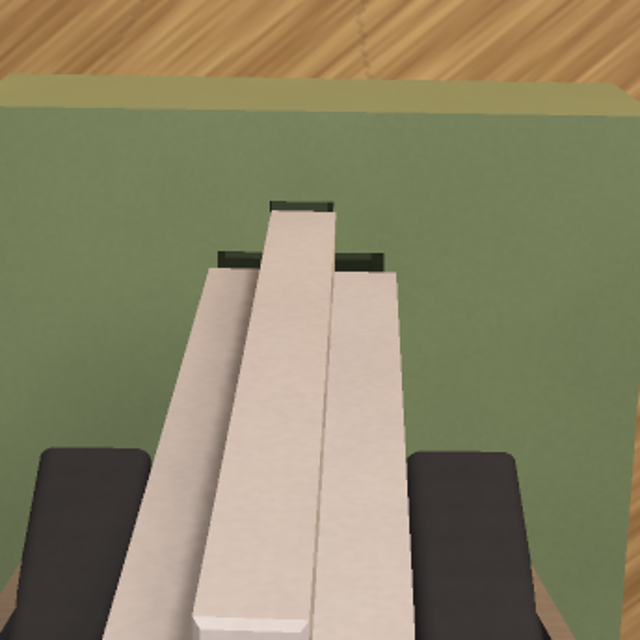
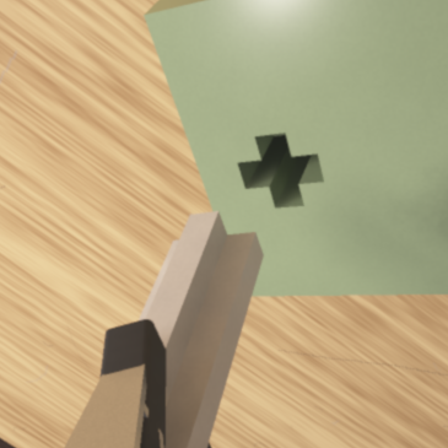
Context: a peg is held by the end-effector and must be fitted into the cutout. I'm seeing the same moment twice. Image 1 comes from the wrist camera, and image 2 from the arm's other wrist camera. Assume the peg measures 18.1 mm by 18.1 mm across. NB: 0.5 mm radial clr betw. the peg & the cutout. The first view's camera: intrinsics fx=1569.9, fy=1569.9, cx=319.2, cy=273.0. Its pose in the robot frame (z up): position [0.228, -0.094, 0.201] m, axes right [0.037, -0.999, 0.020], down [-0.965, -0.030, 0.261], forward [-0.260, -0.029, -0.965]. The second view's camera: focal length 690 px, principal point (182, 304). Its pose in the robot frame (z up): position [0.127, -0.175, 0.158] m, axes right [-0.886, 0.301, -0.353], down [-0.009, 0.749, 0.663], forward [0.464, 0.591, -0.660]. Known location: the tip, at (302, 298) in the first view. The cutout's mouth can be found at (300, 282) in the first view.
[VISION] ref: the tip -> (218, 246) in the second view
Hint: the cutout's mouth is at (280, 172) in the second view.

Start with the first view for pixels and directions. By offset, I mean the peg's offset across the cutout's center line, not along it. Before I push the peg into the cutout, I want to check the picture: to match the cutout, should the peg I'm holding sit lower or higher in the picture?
lower
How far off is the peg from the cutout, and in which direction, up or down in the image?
6.0 mm up
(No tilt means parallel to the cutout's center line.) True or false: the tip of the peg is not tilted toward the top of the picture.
False
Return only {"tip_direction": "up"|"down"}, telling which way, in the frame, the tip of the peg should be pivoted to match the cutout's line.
{"tip_direction": "down"}
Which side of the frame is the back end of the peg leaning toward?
Left
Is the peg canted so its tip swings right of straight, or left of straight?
Right
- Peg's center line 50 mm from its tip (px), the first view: (273, 555)
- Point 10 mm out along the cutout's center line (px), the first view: (301, 307)
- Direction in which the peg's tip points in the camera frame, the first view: [0.03, -0.33, 0.94]
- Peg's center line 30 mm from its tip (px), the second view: (178, 354)
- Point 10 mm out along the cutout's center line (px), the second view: (268, 196)
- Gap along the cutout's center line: 27.3 mm
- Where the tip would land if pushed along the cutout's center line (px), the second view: (255, 175)
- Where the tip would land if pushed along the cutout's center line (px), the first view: (300, 232)
